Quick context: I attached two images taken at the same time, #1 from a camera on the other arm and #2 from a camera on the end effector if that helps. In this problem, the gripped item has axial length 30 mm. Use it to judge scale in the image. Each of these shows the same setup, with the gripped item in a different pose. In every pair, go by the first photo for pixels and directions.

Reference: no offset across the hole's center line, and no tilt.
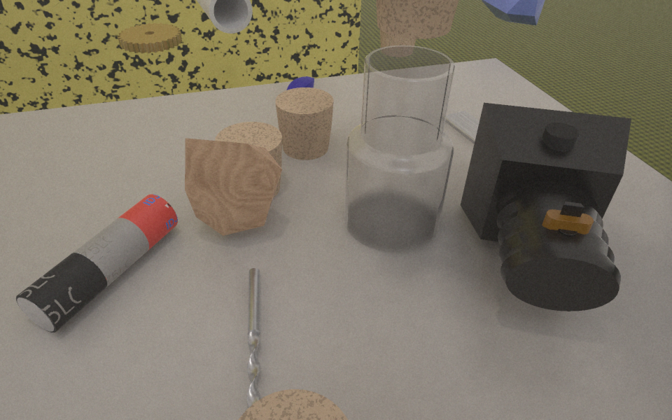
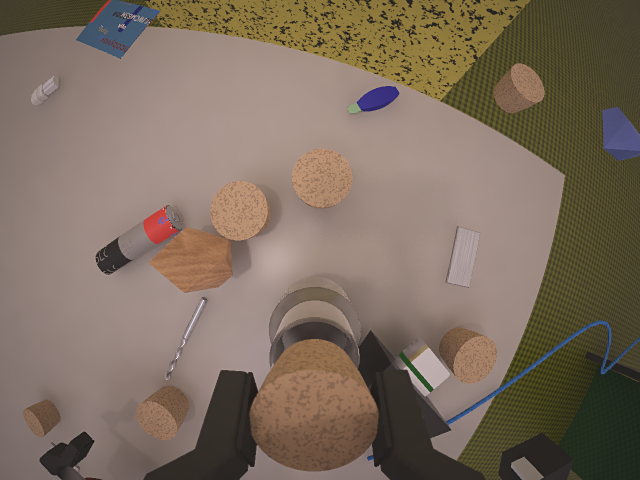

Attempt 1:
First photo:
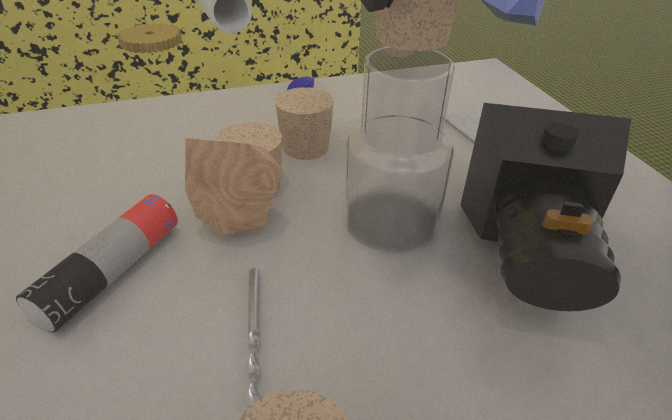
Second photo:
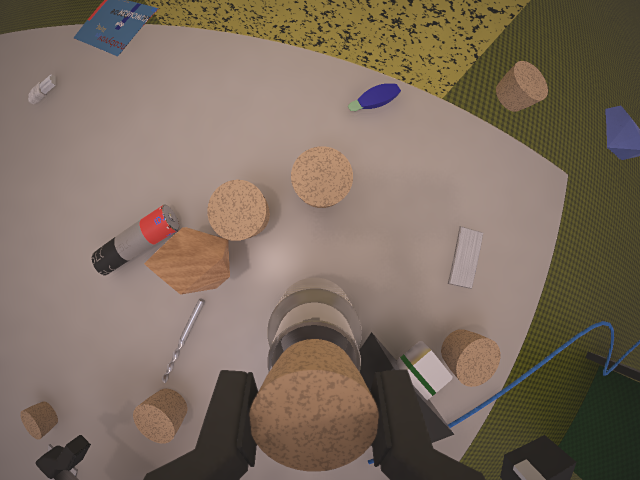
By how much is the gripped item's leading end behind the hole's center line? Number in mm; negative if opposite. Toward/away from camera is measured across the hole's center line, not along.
0.2

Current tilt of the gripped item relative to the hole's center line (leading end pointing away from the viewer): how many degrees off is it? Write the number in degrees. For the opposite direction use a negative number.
0

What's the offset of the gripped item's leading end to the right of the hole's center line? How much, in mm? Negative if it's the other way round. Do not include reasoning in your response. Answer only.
0.0

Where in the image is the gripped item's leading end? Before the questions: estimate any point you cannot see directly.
(412, 37)

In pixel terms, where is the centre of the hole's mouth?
(409, 61)

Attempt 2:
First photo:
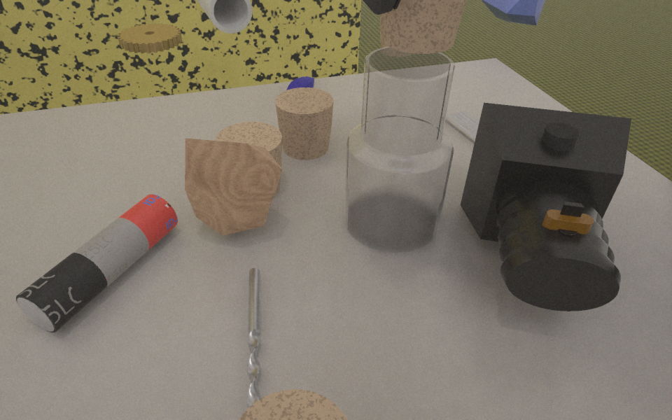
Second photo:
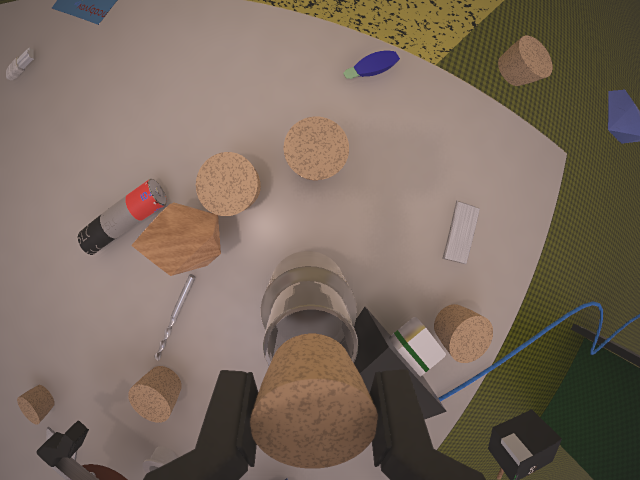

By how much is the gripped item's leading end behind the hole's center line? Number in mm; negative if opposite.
-1.8

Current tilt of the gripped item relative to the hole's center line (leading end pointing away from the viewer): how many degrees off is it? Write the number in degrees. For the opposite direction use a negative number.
0

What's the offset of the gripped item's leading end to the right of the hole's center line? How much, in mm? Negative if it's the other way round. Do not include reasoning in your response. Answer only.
1.8

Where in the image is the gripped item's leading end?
(417, 40)

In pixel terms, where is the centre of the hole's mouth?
(409, 61)

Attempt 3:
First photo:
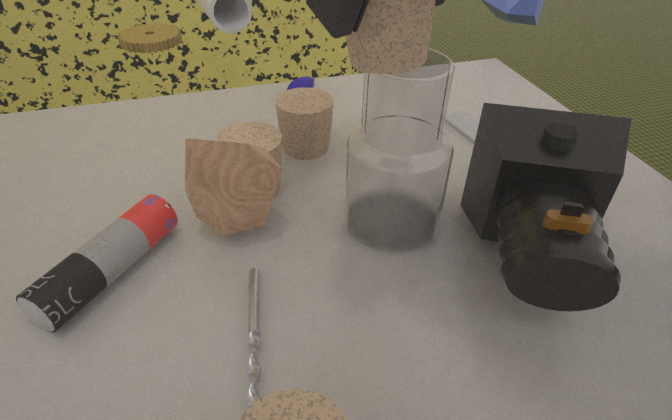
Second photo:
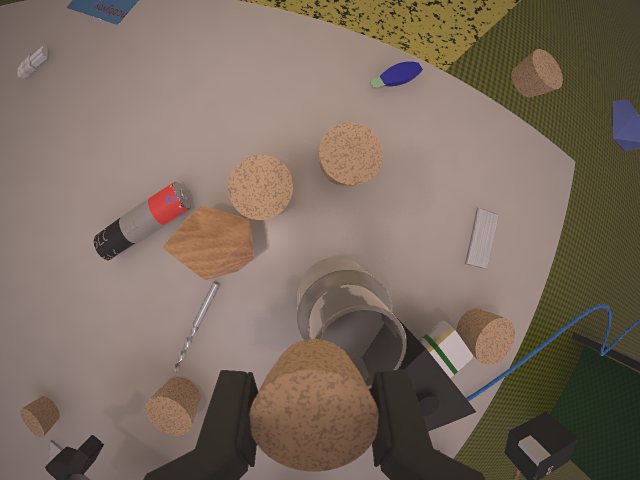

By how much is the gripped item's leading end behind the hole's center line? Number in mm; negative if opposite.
-15.5

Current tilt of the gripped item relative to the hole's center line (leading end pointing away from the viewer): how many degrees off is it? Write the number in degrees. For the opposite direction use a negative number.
-1

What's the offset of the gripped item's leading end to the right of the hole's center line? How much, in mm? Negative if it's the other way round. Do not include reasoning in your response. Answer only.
-7.6

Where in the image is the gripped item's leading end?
(388, 59)

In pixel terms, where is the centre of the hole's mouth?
(409, 61)

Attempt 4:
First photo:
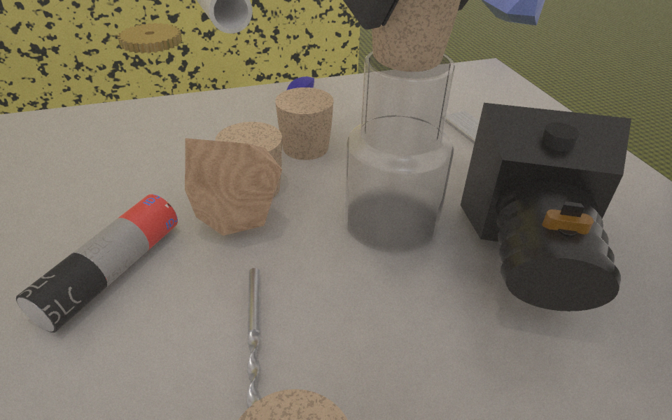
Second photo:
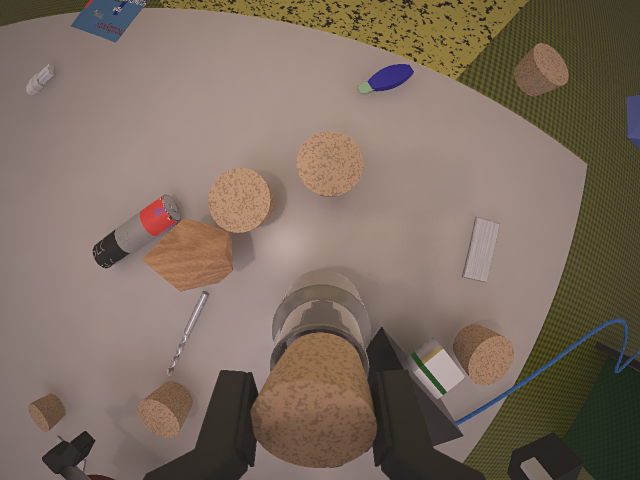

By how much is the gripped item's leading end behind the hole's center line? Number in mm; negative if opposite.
2.1

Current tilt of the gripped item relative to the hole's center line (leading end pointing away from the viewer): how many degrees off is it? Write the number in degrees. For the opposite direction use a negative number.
6

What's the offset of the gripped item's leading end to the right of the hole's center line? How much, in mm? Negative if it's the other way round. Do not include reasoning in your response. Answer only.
-1.1

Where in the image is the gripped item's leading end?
(407, 54)

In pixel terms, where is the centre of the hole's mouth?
(409, 61)
